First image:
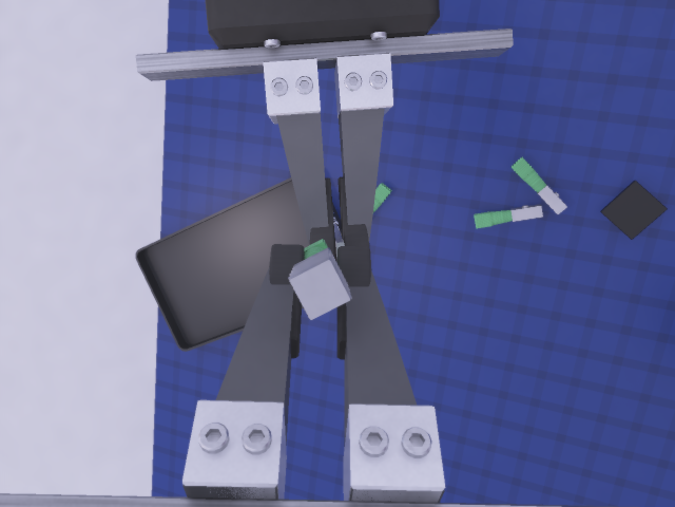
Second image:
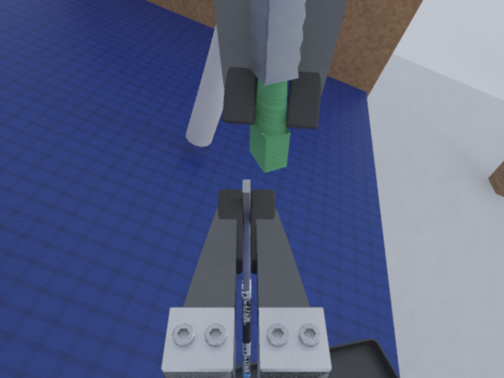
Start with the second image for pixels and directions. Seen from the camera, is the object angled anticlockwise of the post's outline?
Yes
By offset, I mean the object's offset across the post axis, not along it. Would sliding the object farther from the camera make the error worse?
Yes
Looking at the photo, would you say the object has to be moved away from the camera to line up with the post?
No
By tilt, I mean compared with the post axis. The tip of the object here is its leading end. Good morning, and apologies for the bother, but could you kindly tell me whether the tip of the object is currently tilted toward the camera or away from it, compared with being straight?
Away
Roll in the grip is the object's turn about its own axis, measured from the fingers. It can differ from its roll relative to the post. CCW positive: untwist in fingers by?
-29°
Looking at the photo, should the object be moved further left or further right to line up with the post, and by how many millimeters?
Further left, 6.9 mm
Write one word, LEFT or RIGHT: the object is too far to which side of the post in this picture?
RIGHT
